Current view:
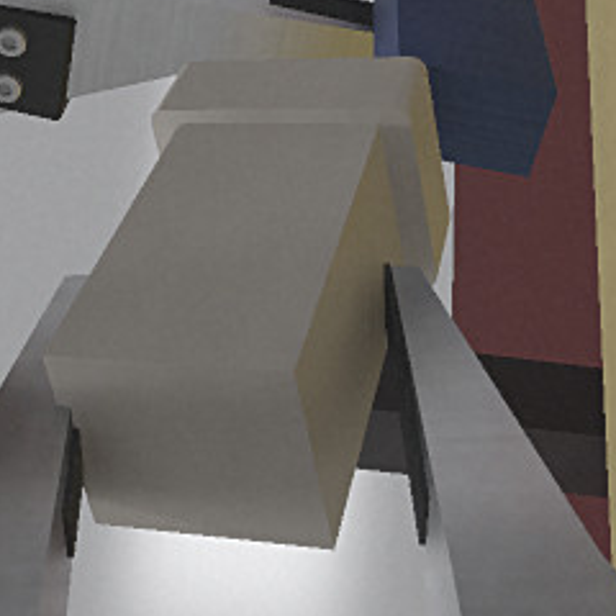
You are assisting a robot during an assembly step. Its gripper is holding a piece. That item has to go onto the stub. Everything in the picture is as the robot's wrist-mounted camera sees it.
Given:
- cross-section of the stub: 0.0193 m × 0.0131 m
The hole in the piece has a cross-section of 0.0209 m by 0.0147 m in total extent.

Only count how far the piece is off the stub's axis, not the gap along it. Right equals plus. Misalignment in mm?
-17.8 mm
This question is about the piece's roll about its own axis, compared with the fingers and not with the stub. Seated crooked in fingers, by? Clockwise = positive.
-11°
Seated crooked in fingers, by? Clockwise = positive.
-11°
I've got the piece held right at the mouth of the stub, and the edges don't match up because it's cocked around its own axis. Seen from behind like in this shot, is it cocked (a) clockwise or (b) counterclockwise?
b
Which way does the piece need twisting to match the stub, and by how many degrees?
Clockwise, 22°
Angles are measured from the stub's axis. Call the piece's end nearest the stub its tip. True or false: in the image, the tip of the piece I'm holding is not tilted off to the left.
True
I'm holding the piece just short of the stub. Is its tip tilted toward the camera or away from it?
Away from the camera.
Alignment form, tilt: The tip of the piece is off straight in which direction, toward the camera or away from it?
The tip is off straight by 2° away from the camera.
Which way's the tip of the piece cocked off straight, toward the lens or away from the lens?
Away
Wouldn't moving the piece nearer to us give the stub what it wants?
No
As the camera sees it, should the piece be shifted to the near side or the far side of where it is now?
the far side
